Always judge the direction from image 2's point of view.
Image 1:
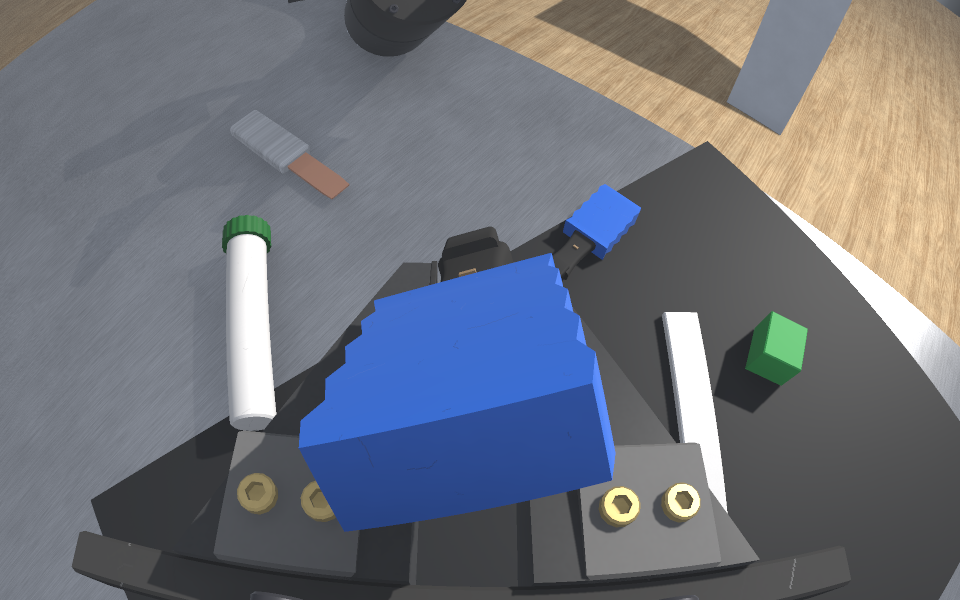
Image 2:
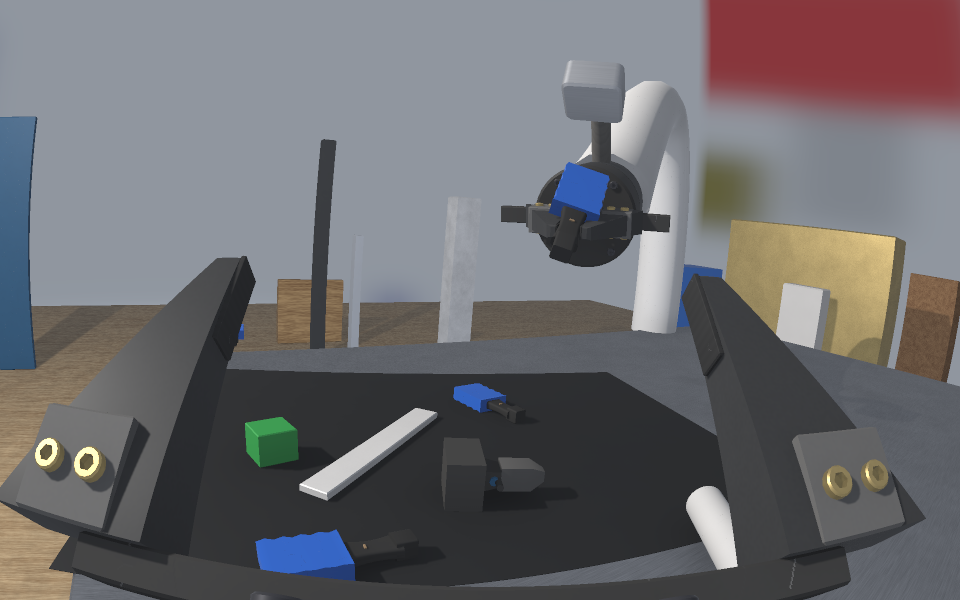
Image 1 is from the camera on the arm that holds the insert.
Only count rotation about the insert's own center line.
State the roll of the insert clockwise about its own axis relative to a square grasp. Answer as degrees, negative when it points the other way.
18.8
